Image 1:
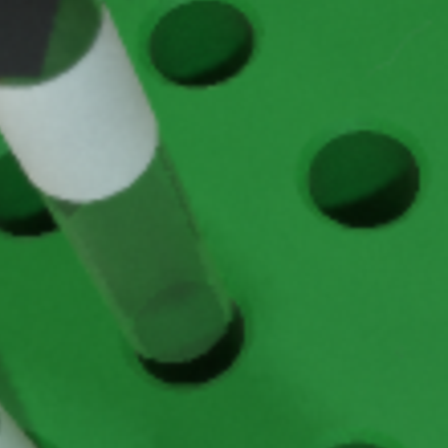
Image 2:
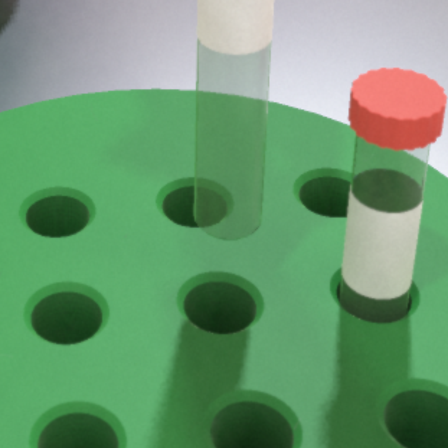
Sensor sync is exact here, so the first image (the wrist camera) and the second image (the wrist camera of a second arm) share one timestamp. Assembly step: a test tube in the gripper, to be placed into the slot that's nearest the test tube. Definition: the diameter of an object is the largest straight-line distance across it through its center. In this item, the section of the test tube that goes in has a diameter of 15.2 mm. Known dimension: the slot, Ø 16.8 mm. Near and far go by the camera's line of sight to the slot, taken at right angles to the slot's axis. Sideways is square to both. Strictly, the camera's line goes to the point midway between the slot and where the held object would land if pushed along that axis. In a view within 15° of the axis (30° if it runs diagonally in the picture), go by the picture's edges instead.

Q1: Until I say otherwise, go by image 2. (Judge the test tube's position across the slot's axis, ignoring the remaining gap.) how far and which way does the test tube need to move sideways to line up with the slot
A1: 1 mm left
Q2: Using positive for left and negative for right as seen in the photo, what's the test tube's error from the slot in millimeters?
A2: -1 mm
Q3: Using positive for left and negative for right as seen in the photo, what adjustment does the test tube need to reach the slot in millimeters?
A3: +1 mm
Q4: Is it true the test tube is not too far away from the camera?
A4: No
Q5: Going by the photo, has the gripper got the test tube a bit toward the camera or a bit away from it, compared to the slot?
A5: A bit away from the camera, 6 mm.
